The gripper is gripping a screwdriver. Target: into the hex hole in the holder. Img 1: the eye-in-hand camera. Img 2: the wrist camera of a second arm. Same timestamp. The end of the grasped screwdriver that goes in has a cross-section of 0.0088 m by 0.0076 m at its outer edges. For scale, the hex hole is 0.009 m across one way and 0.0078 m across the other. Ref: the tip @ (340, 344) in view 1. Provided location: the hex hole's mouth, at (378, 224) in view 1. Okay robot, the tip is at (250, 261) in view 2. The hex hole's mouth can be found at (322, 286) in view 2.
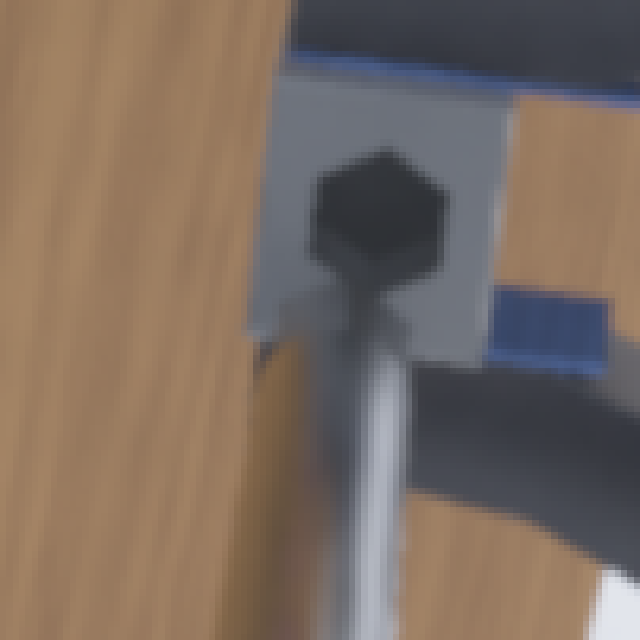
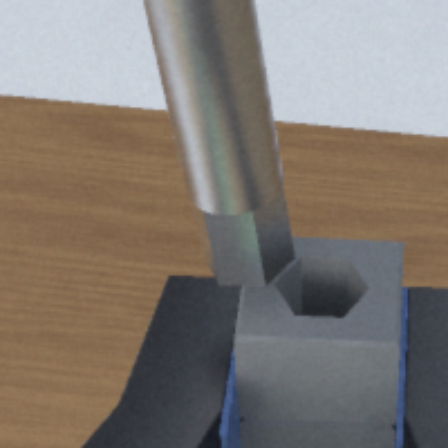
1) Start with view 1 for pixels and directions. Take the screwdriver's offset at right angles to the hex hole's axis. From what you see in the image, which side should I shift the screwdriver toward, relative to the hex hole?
The right

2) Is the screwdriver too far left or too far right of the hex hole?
left

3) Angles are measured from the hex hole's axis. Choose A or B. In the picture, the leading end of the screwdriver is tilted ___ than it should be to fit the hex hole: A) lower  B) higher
B

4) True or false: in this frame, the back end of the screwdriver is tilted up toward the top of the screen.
False

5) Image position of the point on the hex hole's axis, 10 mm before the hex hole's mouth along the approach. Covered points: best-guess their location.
(375, 262)

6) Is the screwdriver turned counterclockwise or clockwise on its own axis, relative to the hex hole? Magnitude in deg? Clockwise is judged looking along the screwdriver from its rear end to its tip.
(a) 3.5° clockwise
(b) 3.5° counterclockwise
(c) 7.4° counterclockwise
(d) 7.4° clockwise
a

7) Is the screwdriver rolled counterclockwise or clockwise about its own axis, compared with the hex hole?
Clockwise

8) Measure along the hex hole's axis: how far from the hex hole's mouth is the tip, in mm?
1.6 mm

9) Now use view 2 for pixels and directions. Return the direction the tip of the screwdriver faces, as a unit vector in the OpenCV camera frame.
[0.05, 0.71, 0.71]

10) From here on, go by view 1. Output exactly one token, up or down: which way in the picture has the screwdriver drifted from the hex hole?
down

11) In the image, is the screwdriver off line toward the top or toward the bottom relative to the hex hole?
Toward the bottom

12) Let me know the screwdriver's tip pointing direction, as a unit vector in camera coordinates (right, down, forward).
[0.01, -0.48, 0.88]

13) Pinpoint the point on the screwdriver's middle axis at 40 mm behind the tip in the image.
(306, 615)

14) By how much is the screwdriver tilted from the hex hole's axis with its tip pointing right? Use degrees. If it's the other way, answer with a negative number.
1.0

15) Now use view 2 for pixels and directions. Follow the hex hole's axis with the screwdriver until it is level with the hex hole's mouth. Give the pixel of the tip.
(250, 272)

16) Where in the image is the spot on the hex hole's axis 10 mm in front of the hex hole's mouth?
(321, 209)

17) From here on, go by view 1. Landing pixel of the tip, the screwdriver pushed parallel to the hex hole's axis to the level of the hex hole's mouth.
(340, 338)

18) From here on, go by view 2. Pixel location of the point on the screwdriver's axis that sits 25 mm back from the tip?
(208, 45)
